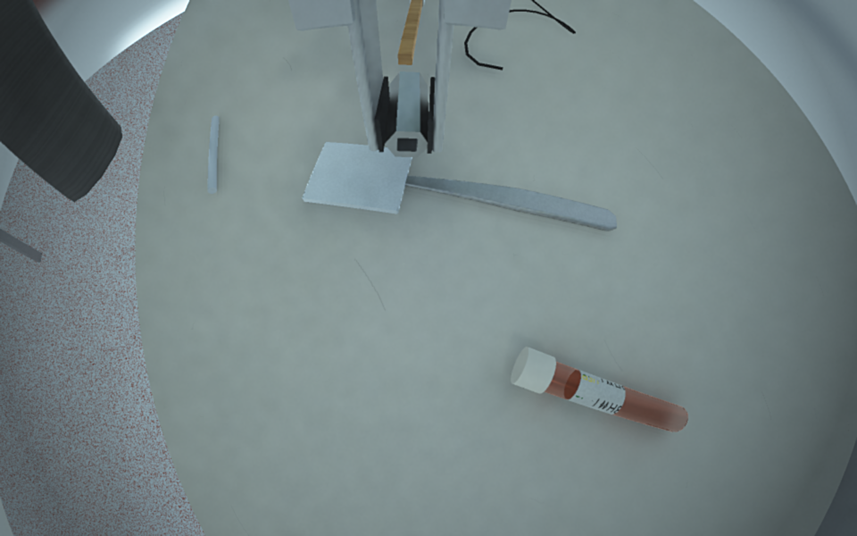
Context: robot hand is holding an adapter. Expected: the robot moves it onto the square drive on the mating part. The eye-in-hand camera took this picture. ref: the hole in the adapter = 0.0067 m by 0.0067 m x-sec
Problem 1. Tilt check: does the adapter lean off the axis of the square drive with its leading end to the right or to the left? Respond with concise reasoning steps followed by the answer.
Leading end at [408, 84]
30 mm back along its center line: [407, 137]
If it were straight, that would be at [400, 137]
The difference has a component of 6.4 px to the right
At about 2.98 px/mm, that's 6.4 / 2.98 = 2.1 mm
Its rear end leans asin(2.1 / 30) = 4° that way, so its leading end points to the left
Final answer: Left
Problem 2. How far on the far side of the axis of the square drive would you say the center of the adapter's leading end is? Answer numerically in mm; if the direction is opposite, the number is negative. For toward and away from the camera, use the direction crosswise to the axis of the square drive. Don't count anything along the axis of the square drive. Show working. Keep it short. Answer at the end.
Leading end at [408, 84], square drive at [405, 59]
Gap along the axis ≈ 22.4 mm
Pushed straight on, it lands at [413, 55]
Its miss has a component of 5.3 px nearer to the camera
Scale that way ≈ 1.78 px/mm
Offset = 5.3 / 1.78 = 3.0 mm
Final answer: -3.0
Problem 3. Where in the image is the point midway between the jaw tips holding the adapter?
[407, 129]
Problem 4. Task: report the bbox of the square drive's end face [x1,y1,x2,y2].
[397, 53, 412, 65]
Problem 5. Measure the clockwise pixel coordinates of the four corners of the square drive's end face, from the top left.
[397, 53], [412, 53], [412, 65], [398, 64]
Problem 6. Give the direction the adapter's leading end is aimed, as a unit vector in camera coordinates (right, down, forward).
[-0.02, -0.94, 0.33]
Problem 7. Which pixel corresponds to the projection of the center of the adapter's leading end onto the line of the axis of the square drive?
[399, 88]
